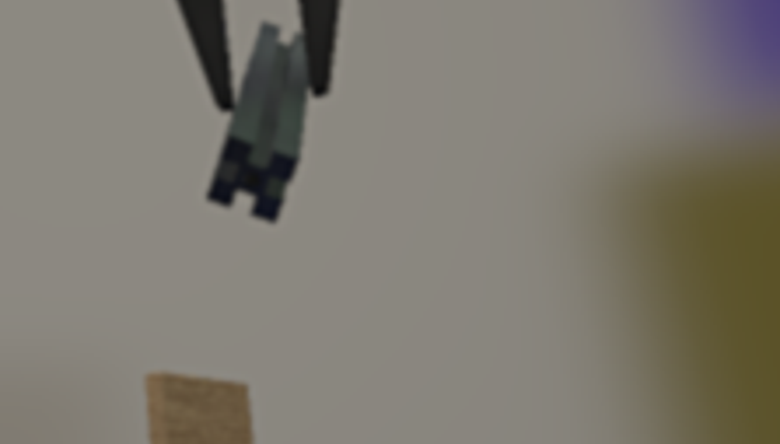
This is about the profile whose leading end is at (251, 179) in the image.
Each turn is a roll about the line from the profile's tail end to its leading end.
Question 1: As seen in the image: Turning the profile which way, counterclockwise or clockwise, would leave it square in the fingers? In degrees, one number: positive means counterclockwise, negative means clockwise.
+29.9

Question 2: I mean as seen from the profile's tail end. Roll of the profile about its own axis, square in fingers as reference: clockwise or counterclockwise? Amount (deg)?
29.9° counterclockwise
